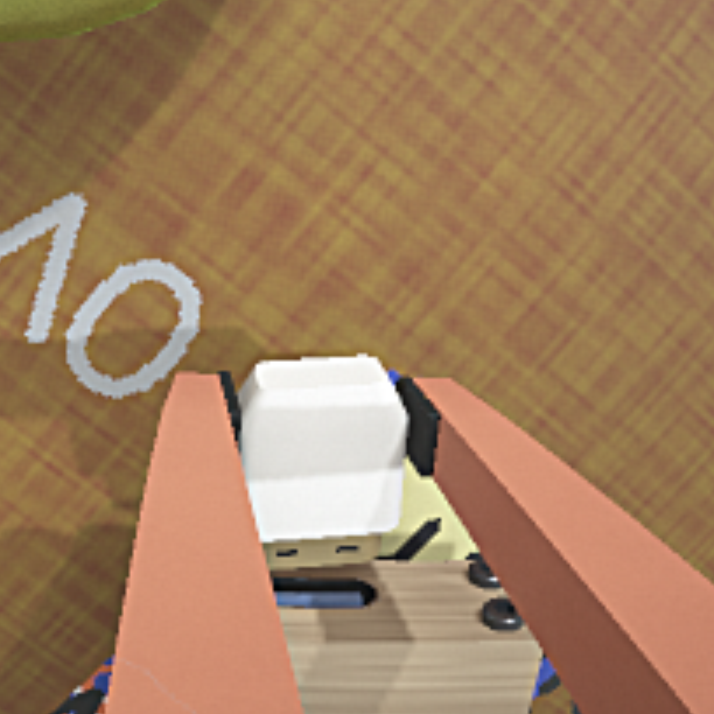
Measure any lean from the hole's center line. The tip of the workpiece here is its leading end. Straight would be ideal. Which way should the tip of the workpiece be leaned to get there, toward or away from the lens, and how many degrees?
Toward the lens, 7°
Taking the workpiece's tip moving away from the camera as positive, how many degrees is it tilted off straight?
7°
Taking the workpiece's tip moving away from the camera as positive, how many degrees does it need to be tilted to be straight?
-7°
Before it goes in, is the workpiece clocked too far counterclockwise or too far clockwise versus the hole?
counterclockwise
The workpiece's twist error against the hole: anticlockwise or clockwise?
The twist error is anticlockwise.
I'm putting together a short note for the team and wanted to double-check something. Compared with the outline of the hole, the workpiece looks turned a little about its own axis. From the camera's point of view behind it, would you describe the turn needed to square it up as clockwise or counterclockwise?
Clockwise
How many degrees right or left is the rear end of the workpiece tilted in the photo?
2° left.
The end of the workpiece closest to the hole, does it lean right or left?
It leans right.
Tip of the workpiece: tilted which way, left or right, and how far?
2° to the right
